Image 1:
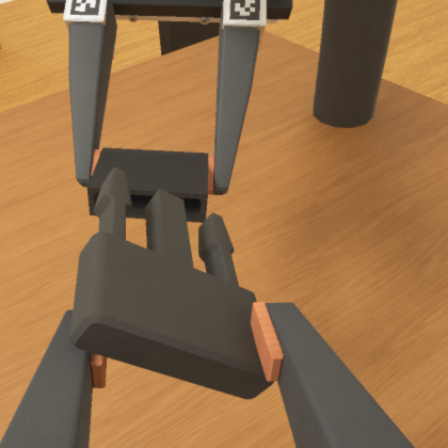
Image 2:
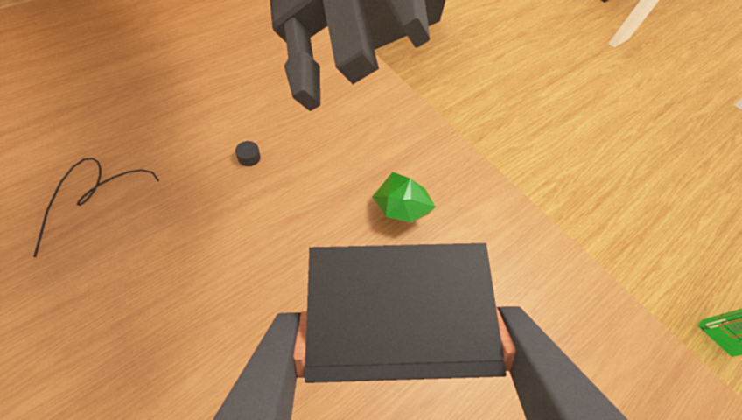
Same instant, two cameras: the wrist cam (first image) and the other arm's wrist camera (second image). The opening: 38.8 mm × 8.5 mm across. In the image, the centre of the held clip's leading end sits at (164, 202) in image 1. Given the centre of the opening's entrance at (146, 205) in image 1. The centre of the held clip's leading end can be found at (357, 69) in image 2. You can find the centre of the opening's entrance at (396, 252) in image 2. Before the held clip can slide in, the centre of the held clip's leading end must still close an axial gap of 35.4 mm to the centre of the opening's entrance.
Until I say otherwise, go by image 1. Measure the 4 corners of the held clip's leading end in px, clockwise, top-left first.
(114, 166), (223, 217), (208, 234), (100, 186)

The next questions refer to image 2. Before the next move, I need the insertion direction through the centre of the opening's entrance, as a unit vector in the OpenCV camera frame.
[0.03, 0.92, -0.39]

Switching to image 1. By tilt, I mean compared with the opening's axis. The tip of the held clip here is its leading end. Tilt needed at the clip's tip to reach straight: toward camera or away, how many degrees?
Away, 2°

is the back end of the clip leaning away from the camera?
yes

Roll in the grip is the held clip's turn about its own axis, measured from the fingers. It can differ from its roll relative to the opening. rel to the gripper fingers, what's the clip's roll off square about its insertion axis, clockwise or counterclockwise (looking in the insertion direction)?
clockwise

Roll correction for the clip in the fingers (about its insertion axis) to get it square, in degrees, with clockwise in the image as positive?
-31°

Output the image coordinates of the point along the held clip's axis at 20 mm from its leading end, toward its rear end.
(169, 256)

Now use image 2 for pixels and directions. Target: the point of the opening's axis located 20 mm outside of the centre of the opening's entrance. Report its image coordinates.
(392, 182)

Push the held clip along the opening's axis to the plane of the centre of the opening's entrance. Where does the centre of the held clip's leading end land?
(360, 213)

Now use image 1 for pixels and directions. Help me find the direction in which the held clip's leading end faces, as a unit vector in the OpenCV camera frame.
[-0.04, -0.61, 0.79]

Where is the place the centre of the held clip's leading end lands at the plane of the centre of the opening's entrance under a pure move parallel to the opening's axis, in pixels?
(173, 140)

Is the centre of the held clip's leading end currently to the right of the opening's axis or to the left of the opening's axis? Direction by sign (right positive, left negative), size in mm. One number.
5.0

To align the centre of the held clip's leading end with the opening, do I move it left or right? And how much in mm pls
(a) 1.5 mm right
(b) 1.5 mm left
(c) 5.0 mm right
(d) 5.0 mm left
d

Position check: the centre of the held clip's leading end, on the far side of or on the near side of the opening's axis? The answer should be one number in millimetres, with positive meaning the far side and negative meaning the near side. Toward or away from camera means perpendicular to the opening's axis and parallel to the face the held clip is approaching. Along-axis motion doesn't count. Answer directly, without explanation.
-27.7

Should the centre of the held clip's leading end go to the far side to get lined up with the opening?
Yes

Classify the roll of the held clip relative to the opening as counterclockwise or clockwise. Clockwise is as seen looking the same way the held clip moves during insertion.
Clockwise

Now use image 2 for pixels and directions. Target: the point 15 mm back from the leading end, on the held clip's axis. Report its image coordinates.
(348, 25)

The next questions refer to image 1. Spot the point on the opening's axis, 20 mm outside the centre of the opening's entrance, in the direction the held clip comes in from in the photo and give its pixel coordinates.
(140, 241)

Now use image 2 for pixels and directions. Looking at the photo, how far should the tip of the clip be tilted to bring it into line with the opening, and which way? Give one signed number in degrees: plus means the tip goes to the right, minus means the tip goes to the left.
-8°

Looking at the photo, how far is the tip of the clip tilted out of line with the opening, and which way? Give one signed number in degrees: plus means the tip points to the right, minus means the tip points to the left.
8°
